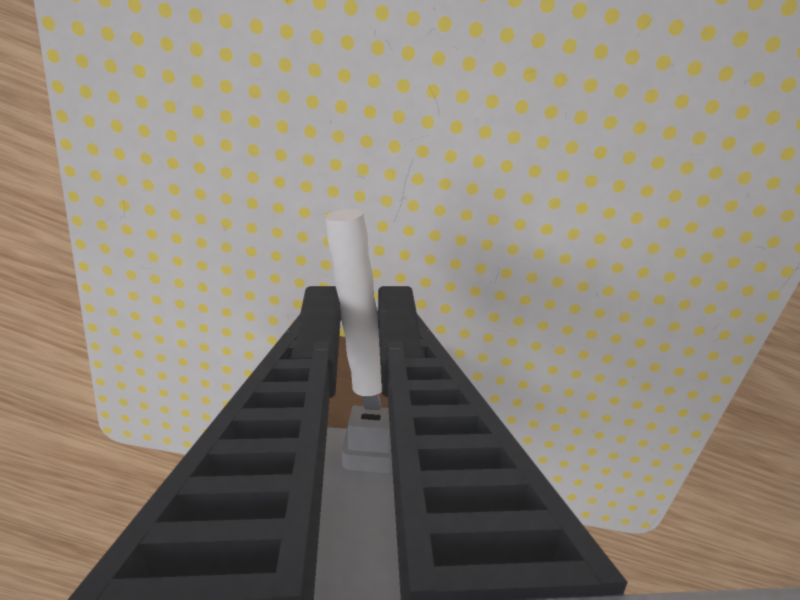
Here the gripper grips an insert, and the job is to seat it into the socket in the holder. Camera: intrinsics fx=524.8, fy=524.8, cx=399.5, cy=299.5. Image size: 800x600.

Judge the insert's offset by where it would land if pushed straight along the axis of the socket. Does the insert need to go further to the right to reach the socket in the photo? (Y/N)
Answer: N
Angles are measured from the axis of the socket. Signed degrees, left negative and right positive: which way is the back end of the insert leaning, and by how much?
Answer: -7°
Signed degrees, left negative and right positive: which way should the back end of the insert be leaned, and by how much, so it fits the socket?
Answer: +7°
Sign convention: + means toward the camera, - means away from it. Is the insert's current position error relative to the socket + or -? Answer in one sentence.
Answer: The error is -.
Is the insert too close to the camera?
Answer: No.
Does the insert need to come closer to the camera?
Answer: Yes.
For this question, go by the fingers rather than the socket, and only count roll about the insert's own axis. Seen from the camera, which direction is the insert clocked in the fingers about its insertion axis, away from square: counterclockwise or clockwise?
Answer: clockwise
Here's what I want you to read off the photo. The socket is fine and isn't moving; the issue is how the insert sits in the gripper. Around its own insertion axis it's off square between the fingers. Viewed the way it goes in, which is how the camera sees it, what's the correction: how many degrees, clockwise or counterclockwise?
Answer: 14 degrees counterclockwise
